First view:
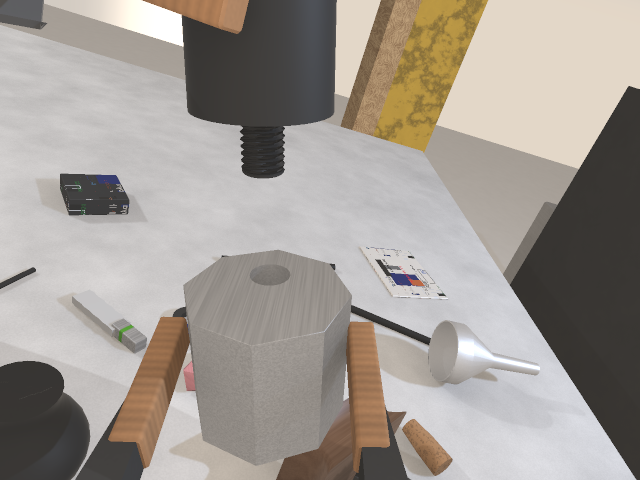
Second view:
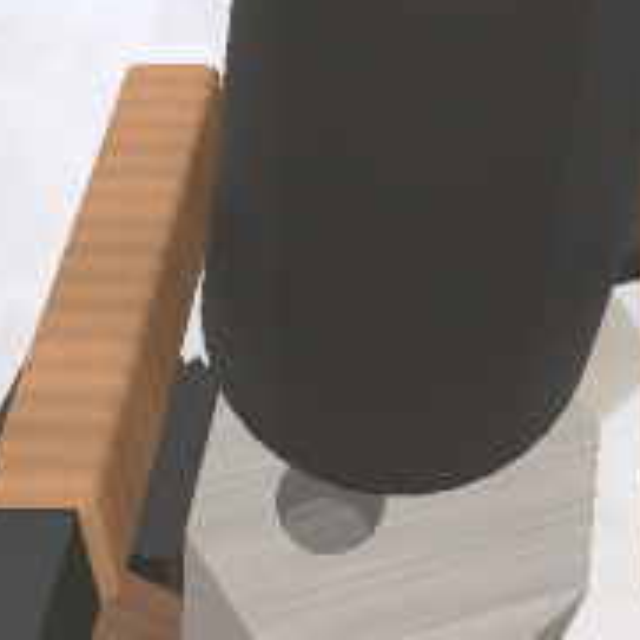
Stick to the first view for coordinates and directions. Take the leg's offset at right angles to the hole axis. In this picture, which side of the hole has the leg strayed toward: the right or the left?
It has strayed toward the left.

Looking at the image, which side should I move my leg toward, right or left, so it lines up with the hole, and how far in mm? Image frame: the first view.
Right, 1.2 mm

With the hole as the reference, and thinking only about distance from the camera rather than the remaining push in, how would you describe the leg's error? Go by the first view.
Closer to the camera than the target
